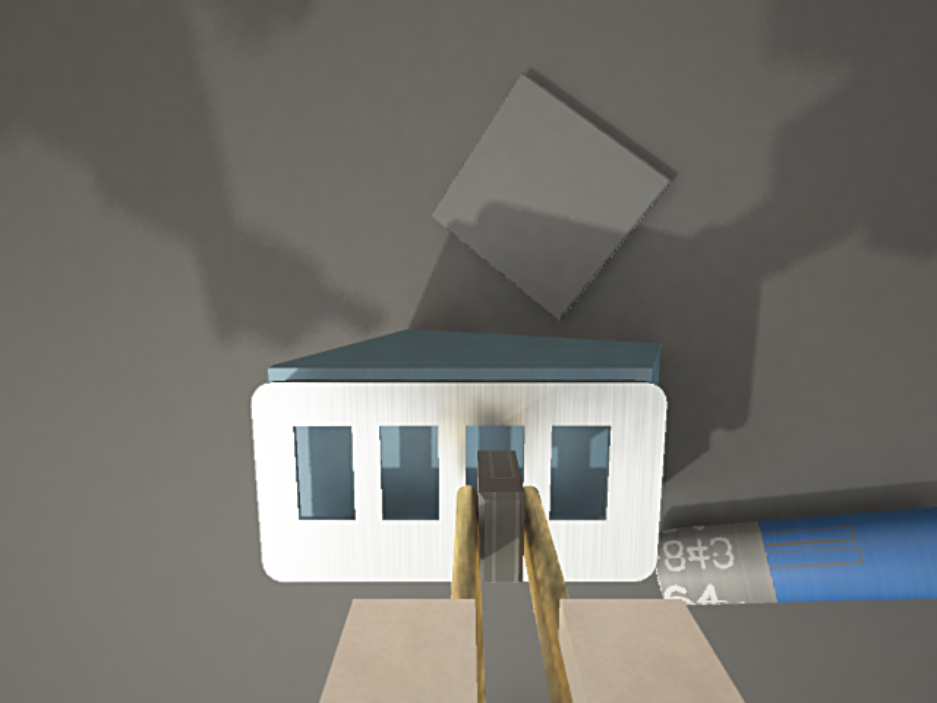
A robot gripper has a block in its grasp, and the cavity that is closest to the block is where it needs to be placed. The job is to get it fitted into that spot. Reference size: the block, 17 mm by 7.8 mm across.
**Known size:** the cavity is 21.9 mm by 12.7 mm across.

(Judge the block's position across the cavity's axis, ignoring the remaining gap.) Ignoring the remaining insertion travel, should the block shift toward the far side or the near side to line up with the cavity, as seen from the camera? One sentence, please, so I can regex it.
It should shift toward the near side.
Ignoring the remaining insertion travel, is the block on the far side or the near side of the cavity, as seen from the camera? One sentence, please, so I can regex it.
It is on the far side.
